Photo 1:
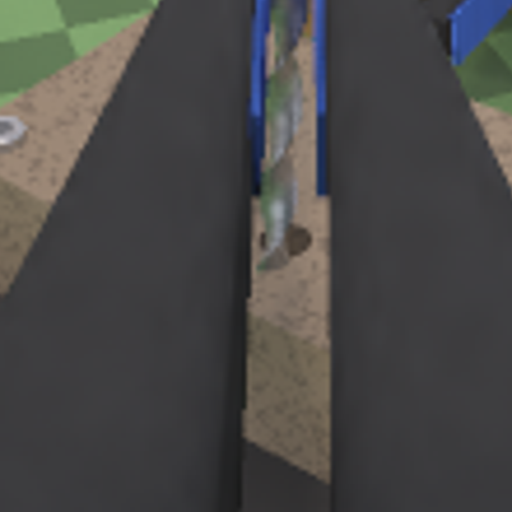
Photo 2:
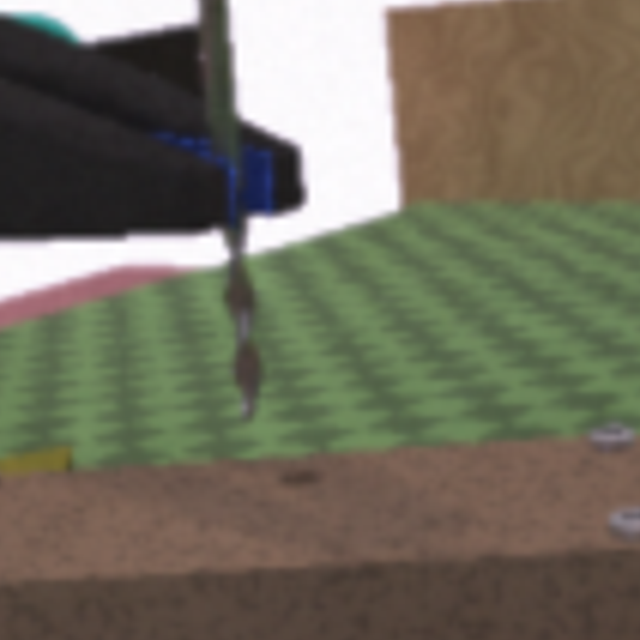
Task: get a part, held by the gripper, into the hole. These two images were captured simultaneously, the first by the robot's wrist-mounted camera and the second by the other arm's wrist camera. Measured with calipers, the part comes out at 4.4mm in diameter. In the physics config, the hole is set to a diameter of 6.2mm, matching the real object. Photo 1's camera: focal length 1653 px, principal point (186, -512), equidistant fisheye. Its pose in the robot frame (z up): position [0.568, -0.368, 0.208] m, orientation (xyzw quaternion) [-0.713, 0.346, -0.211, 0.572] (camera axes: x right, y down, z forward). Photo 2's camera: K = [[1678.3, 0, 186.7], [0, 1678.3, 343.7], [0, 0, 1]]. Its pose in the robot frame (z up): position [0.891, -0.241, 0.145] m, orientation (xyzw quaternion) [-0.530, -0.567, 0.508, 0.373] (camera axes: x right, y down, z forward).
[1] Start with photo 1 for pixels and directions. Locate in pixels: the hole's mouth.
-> (284, 240)

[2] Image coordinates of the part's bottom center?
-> (272, 266)

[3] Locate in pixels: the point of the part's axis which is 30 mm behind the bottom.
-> (287, 8)

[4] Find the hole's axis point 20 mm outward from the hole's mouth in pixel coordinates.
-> (272, 105)

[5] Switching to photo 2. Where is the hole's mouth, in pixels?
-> (299, 478)

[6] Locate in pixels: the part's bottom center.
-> (250, 412)

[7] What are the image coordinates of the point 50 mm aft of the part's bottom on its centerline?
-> (219, 69)

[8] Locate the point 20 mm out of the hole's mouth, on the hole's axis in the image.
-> (283, 334)

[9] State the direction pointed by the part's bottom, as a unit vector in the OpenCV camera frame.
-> [0.10, 0.89, 0.45]

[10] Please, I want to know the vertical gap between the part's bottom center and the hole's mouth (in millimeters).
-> 7.1 mm

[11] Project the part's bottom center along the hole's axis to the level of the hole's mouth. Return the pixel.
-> (255, 460)

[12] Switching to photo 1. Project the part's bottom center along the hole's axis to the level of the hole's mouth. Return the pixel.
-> (277, 312)

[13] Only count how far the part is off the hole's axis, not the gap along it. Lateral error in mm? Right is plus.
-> -1.6 mm

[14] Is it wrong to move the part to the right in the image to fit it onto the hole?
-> No

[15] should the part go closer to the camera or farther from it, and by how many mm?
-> farther from the camera, 12.1 mm

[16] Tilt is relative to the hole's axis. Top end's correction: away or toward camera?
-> toward

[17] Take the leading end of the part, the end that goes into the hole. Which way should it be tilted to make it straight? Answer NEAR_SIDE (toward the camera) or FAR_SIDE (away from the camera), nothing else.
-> FAR_SIDE

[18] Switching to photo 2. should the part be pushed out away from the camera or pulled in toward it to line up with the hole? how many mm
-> pulled in toward the camera, 10.8 mm

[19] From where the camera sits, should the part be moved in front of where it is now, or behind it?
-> in front
